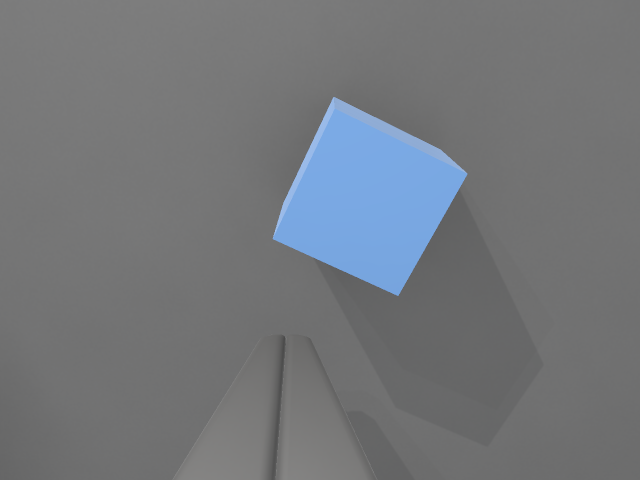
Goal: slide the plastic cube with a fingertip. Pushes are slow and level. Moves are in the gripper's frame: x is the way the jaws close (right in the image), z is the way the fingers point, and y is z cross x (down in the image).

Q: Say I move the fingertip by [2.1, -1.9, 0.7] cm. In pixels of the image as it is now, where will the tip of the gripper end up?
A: [381, 254]

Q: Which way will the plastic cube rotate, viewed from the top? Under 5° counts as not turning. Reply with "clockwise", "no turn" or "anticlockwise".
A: anticlockwise

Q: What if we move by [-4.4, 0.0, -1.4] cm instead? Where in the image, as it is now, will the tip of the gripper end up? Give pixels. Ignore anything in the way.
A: [66, 392]
